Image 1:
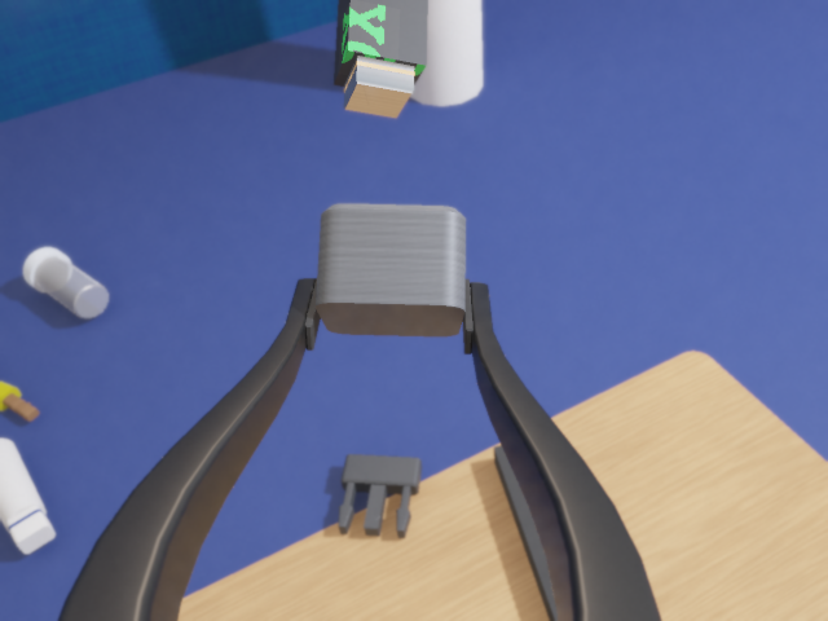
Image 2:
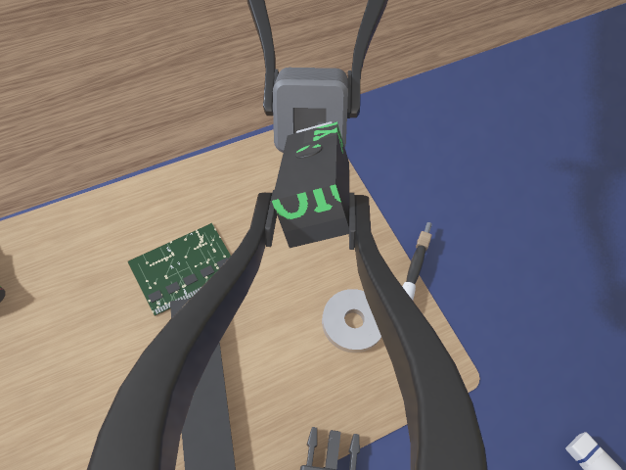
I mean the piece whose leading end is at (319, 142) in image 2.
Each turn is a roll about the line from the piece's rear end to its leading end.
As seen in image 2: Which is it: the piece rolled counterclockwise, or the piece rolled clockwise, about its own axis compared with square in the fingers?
counterclockwise
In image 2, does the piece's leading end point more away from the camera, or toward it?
away
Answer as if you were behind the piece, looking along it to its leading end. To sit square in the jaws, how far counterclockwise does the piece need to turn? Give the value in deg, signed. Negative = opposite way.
-17
